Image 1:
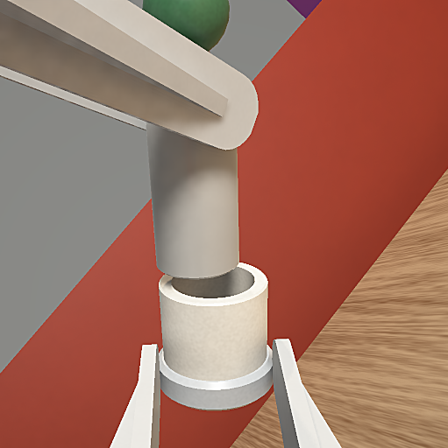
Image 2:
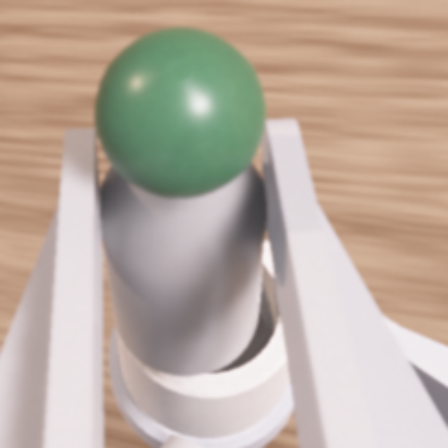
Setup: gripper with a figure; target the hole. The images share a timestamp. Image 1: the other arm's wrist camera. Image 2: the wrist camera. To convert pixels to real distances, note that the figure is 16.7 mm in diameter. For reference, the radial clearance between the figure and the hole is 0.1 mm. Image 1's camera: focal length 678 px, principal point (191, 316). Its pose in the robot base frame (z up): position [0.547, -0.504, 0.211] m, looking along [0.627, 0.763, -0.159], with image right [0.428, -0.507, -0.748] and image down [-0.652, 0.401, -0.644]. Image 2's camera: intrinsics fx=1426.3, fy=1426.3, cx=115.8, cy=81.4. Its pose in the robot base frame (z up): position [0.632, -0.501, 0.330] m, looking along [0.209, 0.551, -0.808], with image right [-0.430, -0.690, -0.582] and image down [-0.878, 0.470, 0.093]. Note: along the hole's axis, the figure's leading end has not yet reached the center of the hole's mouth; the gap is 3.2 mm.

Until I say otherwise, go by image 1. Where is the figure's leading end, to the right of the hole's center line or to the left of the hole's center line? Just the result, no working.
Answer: left

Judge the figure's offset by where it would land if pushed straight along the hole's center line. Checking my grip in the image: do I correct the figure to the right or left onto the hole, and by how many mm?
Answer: Right, 2.9 mm

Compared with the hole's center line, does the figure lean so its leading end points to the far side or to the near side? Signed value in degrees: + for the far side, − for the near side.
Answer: -1

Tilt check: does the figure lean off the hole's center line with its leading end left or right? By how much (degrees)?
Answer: 0°

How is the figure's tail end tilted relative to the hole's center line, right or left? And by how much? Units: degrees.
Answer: 0°

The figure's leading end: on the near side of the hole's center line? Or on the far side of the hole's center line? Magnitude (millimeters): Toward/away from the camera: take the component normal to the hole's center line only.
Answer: 1.2 mm to the far side
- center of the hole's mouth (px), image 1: (212, 280)
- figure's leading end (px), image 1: (197, 263)
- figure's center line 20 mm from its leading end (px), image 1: (193, 165)
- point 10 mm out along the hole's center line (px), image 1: (211, 233)
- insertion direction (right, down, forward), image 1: [0.04, 0.89, 0.46]
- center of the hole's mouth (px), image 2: (208, 304)
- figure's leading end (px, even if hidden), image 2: (185, 307)
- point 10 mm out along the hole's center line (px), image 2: (209, 271)
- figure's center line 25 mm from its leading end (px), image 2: (182, 217)
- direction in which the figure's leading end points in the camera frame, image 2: [0.05, 0.50, 0.86]
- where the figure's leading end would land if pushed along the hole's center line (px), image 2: (185, 317)
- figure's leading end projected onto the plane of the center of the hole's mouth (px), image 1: (198, 278)
